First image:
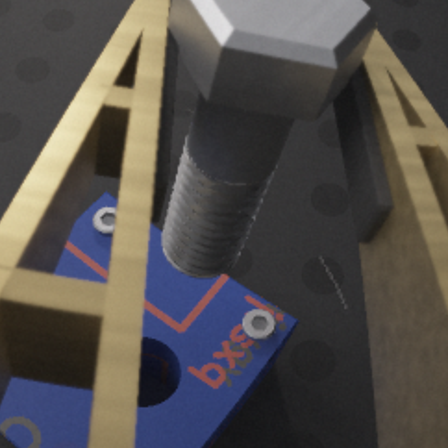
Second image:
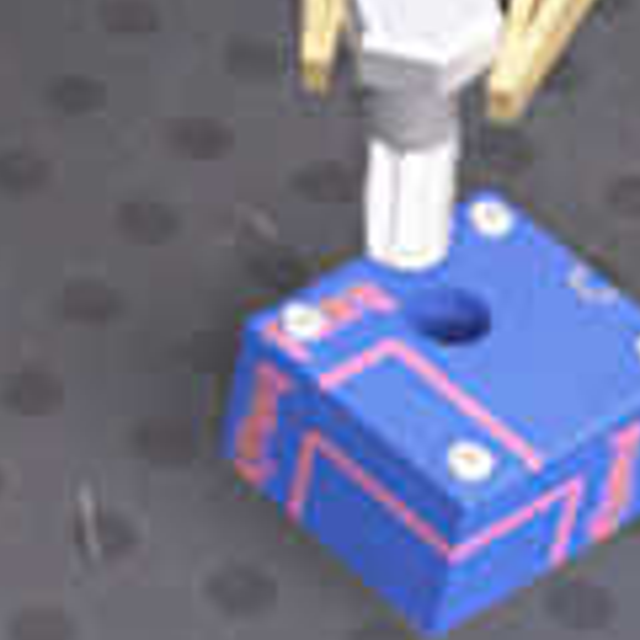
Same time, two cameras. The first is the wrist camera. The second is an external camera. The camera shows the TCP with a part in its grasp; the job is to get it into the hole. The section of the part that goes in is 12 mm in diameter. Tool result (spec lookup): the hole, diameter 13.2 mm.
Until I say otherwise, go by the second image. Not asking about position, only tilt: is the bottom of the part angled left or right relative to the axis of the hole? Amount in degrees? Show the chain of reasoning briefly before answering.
Bottom at (406, 239)
30 mm back along its center line: (416, 90)
If it were straight, that would be at (442, 79)
The difference has a component of 23.6 px left
At about 7.46 px/mm, that's 23.6 / 7.46 = 3.2 mm
Its top leans asin(3.2 / 30) = 6° that way, so its bottom points right
So: 6 deg right
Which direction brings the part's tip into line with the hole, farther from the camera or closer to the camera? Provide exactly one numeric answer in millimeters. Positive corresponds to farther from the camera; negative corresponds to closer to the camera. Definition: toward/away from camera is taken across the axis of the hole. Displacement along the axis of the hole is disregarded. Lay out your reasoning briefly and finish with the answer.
The second image: bottom at (406, 239), hole at (447, 315)
The first image: bottom at (199, 247), hole at (142, 371)
Let g be the gap along the axis, d the offset away from the second image's camera, and s the offset to the right in the second image
s ≈ -8.2 mm
In the second image it looks 9.3 mm out along the axis: 0.73 g + 0.68 d + 0.01 s = 9.3
In the first image it looks 18.8 mm out along the axis: 0.27 g - 0.96 d + 0.03 s = 18.8
Solving: g = 24.8 mm, d = -12.9 mm
So: 12.9
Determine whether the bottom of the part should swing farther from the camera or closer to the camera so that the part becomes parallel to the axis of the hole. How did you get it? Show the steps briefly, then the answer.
Bottom at (406, 239)
30 mm back along its center line: (416, 90)
If it were straight, that would be at (442, 79)
The difference has a component of 14.3 px closer to the camera
At about 4.79 px/mm, that's 14.3 / 4.79 = 3.0 mm
Its top leans asin(3.0 / 30) = 6° that way, so its bottom points farther from the camera
So: closer
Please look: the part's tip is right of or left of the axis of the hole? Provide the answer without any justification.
left
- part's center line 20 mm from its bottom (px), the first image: (227, 163)
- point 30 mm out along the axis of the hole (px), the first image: (141, 311)
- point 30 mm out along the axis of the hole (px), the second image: (484, 164)
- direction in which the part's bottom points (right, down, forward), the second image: [0.12, 0.62, 0.78]
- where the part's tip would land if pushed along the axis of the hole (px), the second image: (377, 362)
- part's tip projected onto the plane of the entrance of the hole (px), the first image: (189, 306)
